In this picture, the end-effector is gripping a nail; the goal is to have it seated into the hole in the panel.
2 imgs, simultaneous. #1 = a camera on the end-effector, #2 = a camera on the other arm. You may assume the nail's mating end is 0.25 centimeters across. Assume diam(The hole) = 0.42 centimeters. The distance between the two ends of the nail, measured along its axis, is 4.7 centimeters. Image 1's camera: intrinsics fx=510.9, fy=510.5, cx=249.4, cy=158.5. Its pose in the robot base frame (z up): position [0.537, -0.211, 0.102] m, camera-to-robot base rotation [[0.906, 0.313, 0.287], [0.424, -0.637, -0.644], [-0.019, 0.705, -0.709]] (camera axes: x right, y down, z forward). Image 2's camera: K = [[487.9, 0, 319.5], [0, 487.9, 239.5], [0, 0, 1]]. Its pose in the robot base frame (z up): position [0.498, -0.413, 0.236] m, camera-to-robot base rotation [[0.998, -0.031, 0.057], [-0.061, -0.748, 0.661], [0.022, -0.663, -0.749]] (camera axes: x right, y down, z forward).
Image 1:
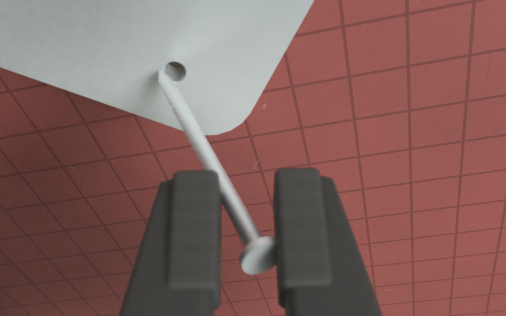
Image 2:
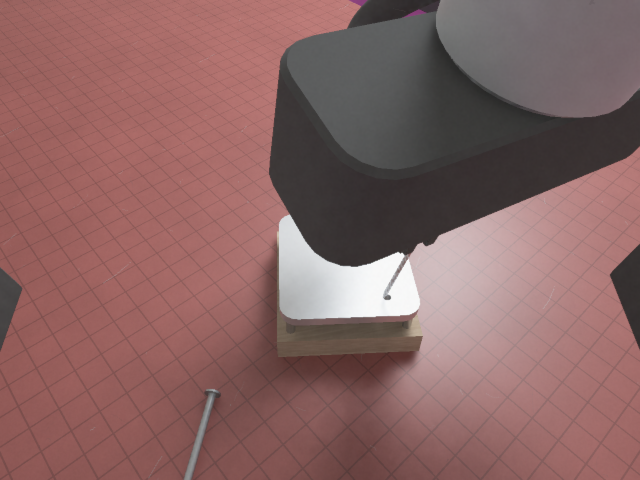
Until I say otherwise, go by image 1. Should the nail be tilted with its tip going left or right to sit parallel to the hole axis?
right

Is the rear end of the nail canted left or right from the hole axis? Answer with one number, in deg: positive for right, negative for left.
21

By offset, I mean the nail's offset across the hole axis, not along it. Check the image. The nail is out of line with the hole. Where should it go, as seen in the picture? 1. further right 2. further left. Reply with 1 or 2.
1

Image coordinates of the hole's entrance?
(174, 72)

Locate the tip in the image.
(159, 71)

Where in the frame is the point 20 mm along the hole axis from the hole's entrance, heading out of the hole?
(162, 138)

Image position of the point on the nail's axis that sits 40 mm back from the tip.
(241, 219)

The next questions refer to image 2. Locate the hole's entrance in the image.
(387, 297)

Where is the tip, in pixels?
(382, 298)

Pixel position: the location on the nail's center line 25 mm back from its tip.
(403, 262)

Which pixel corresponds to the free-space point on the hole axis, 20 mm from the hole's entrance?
(391, 271)

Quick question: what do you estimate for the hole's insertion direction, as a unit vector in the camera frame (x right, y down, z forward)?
[-0.02, 0.73, 0.68]

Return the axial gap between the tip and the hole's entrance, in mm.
0.2 mm

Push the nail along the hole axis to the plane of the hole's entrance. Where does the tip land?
(382, 298)

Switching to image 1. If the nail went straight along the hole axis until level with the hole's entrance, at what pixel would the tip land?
(159, 70)

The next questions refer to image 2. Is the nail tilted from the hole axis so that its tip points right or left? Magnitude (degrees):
left, 17 degrees

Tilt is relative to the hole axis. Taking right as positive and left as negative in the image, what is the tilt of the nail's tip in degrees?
-17°

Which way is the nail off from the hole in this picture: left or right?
left

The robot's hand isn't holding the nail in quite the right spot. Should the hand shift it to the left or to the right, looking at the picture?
It should shift it to the right.

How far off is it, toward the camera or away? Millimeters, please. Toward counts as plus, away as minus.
+1.5 mm

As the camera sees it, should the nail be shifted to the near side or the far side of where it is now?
the far side
